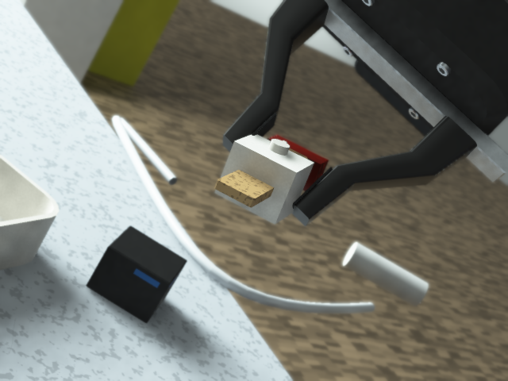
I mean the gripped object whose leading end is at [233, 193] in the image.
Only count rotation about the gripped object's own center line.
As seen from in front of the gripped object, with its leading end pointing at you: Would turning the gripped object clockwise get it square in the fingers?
Yes
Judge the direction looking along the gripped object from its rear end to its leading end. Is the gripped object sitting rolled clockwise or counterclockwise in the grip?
Clockwise
